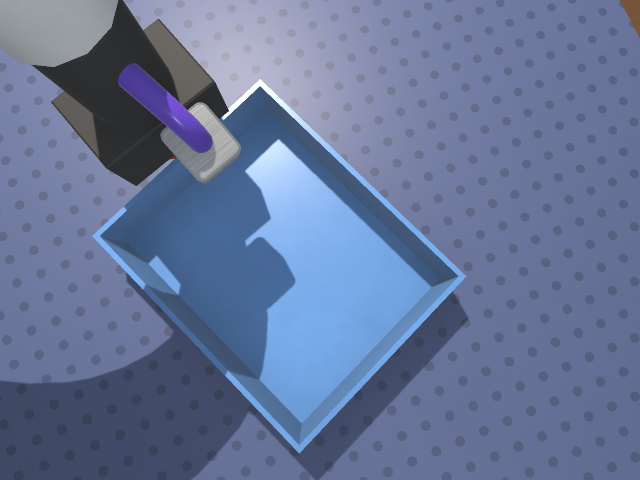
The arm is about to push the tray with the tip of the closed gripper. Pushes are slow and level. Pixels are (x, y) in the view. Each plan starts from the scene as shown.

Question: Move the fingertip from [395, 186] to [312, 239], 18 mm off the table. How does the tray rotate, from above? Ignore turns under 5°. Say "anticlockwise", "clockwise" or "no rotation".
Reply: no rotation

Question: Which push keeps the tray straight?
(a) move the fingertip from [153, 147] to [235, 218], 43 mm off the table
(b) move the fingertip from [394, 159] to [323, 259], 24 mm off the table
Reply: (a)

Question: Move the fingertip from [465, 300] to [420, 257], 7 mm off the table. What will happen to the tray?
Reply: It slides, and turns counterclockwise by about 5° (seen from above).
